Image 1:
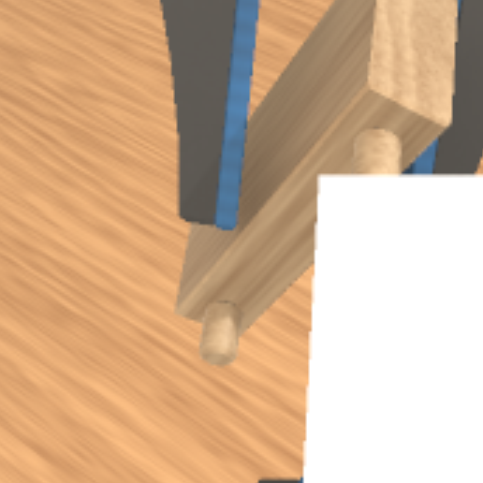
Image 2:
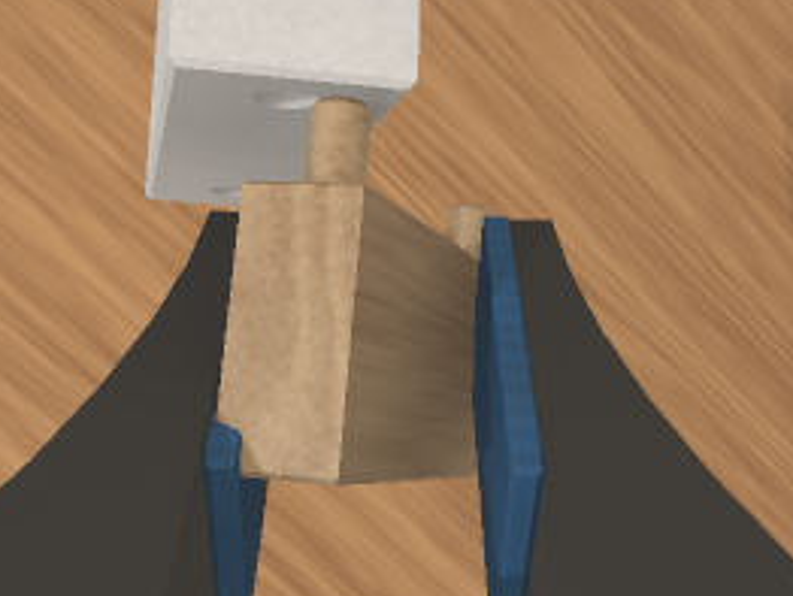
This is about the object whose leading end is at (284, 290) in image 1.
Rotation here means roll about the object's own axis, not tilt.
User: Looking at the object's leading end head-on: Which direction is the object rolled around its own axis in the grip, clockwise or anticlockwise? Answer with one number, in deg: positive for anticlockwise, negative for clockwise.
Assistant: -20
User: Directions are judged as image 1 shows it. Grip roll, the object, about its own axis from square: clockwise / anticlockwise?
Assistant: clockwise
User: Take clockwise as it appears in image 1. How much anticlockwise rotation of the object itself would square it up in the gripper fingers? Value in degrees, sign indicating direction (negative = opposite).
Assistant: 20
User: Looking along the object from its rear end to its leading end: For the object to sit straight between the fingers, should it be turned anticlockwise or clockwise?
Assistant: clockwise
